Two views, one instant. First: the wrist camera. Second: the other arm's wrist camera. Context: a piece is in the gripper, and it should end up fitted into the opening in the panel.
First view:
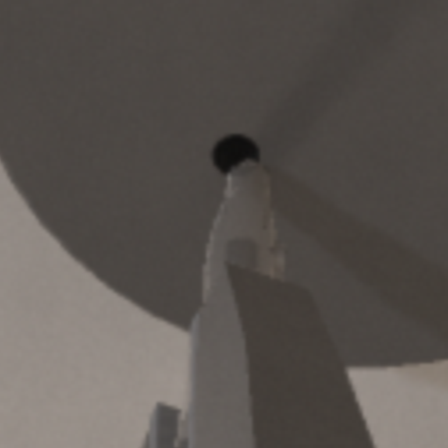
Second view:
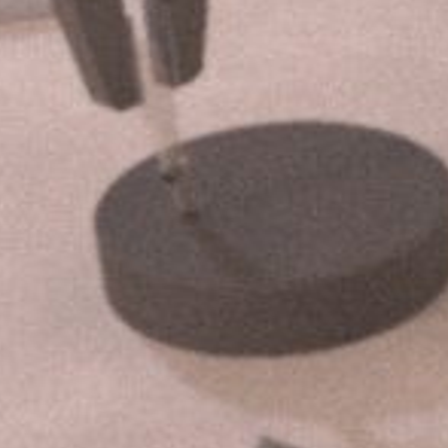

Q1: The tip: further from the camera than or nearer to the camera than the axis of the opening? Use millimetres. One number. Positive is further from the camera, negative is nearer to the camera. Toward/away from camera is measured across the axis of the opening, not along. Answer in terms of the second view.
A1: -2
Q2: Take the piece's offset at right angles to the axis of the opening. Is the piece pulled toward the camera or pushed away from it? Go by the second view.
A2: pulled
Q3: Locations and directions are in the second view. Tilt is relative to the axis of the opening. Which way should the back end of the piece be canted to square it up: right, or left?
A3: It should be canted right.
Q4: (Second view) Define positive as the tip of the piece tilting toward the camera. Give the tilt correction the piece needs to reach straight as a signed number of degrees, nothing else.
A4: 3
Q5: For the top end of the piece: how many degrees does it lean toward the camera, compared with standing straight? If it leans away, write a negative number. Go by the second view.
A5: +3°
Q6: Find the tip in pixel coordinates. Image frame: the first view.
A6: (250, 172)
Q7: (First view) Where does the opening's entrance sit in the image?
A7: (236, 155)
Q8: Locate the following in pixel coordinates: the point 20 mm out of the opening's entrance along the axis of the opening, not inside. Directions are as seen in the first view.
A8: (239, 267)
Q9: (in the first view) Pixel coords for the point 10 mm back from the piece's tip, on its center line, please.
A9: (243, 236)
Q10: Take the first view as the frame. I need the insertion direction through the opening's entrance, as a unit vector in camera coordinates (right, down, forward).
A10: [0.00, -0.36, 0.93]
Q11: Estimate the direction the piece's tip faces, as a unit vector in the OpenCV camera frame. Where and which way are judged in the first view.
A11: [0.08, -0.46, 0.89]
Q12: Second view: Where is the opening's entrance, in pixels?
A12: (188, 216)
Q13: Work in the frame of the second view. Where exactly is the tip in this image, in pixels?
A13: (190, 219)
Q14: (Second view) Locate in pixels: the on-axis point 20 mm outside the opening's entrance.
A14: (176, 125)
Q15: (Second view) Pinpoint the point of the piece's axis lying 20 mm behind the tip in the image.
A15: (165, 132)
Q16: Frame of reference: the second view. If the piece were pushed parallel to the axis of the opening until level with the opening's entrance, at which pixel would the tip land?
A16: (190, 220)
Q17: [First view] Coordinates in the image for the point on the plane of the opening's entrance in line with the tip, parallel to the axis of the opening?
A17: (250, 171)
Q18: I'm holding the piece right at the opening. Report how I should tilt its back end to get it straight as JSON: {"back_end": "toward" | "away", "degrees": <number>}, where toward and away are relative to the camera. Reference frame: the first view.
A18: {"back_end": "toward", "degrees": 6}
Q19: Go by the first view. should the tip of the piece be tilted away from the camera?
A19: yes
